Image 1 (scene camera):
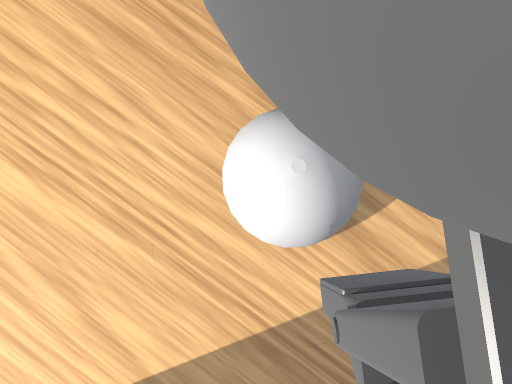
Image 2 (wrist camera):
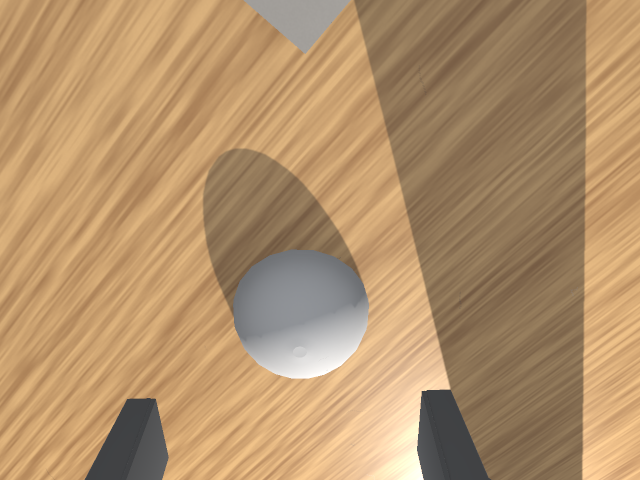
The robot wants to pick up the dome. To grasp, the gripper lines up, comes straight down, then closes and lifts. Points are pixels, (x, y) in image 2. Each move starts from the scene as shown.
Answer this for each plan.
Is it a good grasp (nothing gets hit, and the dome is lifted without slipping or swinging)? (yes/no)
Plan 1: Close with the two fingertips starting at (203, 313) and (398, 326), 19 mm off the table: no
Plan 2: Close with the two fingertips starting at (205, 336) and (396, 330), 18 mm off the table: no
